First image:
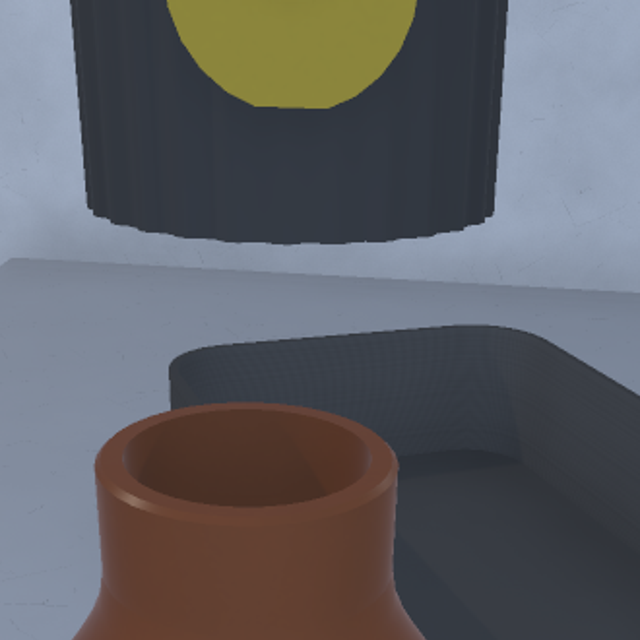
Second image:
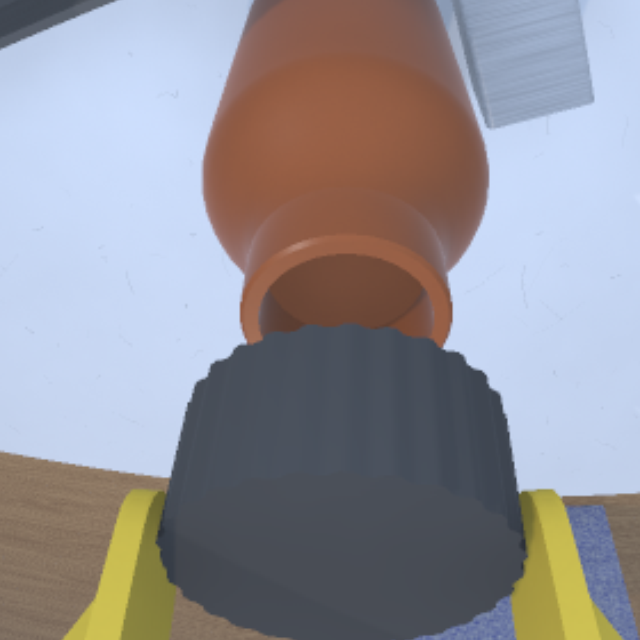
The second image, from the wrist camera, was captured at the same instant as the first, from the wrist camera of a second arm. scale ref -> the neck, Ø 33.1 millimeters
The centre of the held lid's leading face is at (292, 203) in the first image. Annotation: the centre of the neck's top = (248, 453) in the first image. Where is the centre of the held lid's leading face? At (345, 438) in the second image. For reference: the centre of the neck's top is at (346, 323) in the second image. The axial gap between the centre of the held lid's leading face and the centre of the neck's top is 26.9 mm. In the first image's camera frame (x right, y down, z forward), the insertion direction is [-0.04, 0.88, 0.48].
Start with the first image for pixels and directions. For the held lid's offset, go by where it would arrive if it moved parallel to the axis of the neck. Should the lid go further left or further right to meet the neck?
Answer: left
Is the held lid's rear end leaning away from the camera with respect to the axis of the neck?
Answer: yes
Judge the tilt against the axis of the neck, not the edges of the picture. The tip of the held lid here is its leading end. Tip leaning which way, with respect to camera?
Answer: Toward the camera.
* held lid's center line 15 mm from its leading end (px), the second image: (342, 538)
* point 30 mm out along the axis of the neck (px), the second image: (347, 479)
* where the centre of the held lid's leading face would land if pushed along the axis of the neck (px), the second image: (345, 300)
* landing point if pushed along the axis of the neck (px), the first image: (290, 454)
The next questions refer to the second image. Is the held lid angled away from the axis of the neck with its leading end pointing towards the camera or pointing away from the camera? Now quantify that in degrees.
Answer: towards, 1°
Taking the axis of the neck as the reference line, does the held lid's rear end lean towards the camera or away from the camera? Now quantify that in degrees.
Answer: away, 1°
